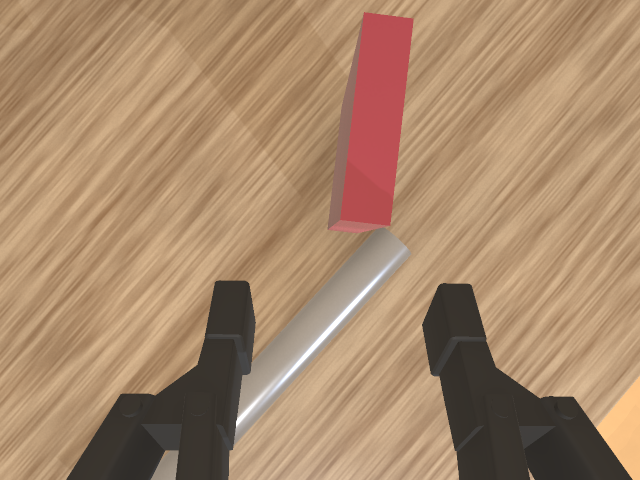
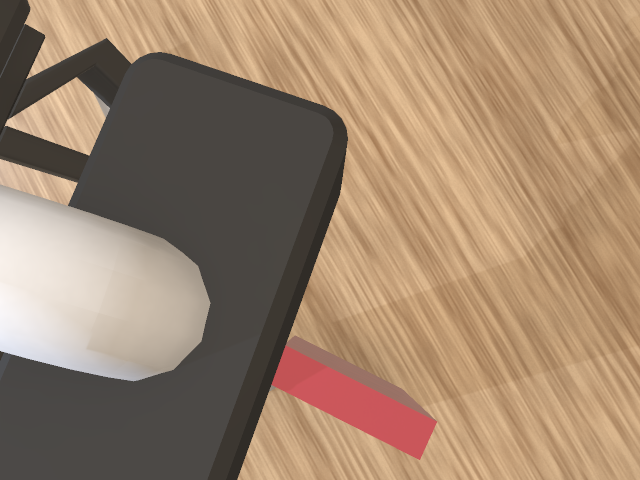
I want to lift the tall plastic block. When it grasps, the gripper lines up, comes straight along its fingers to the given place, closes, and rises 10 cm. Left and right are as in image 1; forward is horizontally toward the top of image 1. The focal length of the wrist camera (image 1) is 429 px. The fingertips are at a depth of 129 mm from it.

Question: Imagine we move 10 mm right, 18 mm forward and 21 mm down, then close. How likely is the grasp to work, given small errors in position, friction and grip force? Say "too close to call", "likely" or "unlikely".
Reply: too close to call

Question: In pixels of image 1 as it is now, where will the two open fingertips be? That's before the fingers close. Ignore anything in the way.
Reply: [289, 242] and [440, 245]

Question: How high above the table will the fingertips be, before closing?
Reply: 51 mm
